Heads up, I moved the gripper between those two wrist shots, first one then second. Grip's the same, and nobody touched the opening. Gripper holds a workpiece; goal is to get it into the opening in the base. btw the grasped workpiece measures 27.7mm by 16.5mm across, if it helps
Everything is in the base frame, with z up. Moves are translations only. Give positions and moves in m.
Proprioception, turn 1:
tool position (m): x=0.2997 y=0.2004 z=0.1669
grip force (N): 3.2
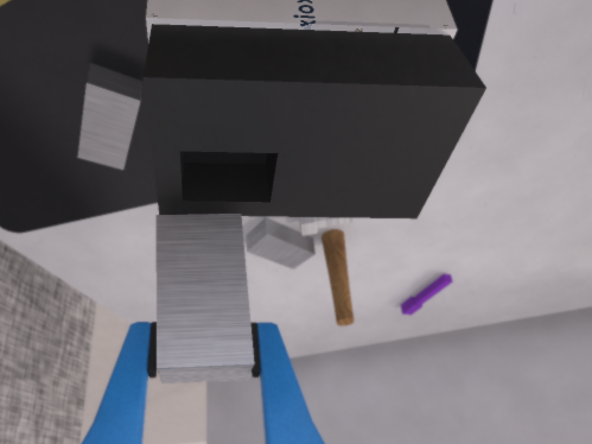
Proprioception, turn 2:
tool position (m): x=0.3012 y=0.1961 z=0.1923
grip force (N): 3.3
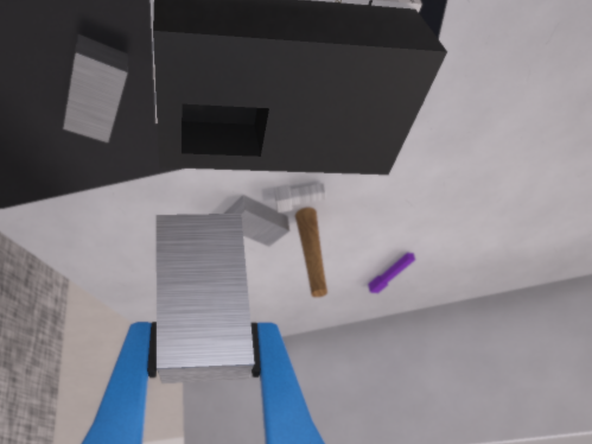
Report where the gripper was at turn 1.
x=0.2997 y=0.2004 z=0.1669
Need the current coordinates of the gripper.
x=0.3012 y=0.1961 z=0.1923
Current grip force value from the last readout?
3.3 N
